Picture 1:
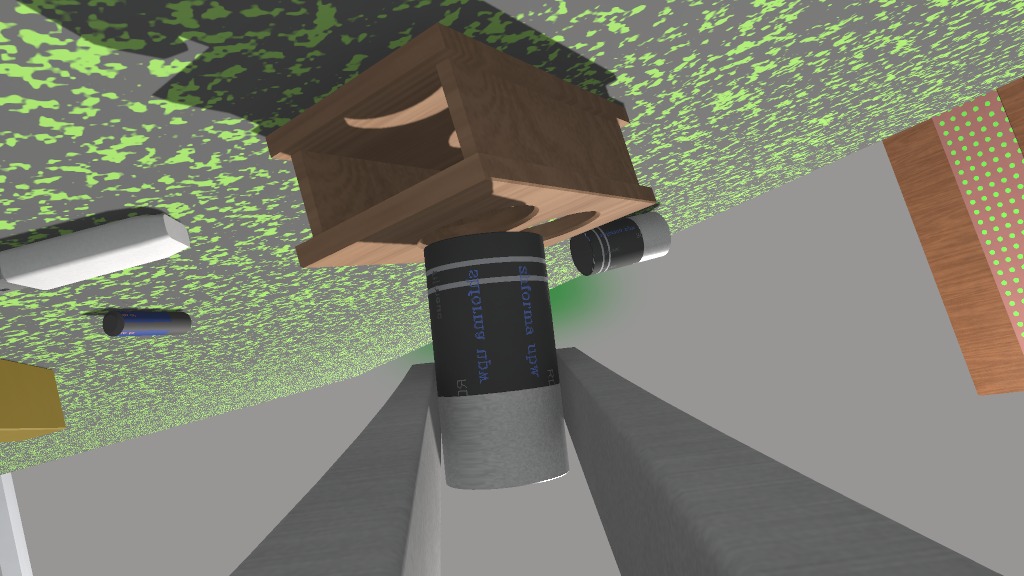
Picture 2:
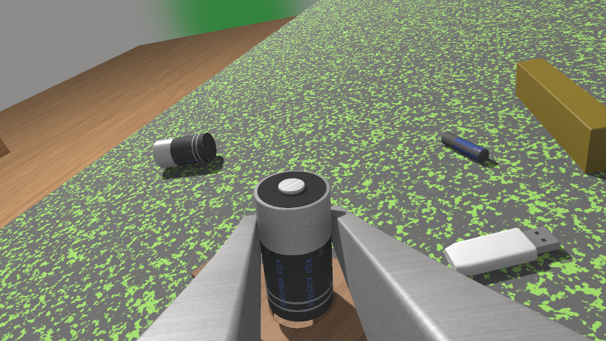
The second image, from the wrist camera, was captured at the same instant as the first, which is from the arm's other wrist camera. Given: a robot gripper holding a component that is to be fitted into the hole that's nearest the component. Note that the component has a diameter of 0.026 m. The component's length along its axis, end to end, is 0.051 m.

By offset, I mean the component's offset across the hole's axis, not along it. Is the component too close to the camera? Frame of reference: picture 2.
Yes.

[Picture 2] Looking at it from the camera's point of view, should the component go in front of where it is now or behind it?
behind

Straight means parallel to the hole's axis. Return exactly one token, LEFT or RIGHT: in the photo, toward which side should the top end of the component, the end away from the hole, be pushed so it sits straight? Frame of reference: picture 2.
LEFT
